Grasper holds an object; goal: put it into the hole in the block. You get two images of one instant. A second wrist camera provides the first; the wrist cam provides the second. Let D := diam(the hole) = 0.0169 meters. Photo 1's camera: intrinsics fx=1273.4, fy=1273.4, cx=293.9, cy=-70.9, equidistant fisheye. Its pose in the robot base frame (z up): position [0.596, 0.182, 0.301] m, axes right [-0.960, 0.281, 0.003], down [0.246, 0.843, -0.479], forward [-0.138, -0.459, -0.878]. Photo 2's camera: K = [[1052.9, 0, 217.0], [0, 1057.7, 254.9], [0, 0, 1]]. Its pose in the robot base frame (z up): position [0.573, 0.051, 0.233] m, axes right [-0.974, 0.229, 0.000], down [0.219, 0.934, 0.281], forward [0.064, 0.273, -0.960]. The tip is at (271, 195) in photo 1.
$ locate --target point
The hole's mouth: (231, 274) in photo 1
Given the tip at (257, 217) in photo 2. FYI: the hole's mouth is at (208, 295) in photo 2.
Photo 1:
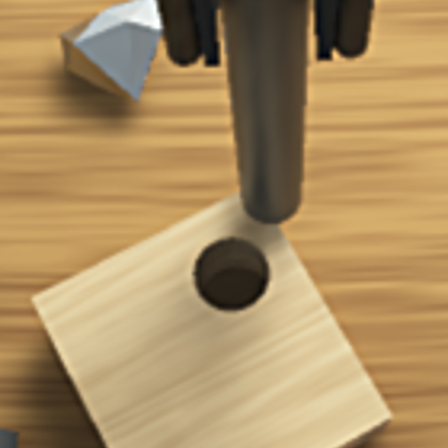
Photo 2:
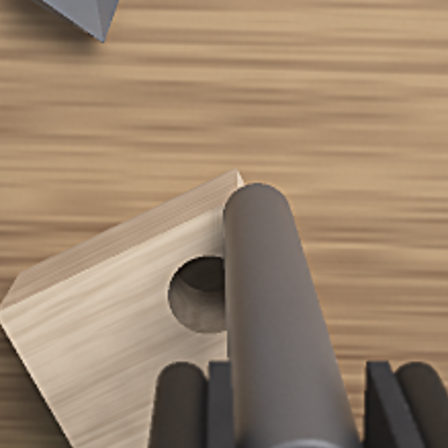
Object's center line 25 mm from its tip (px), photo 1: (270, 158)
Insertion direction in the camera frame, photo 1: [0.00, 0.48, 0.88]
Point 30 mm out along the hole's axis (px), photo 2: (207, 349)
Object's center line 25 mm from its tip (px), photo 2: (262, 251)
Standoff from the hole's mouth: 2 mm
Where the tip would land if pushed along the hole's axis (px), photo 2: (256, 214)
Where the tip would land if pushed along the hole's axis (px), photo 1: (271, 198)
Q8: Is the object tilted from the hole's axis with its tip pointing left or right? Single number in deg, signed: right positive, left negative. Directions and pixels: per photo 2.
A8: 0
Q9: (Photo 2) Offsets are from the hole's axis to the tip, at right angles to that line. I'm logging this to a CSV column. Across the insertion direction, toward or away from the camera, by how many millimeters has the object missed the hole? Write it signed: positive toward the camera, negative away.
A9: 17
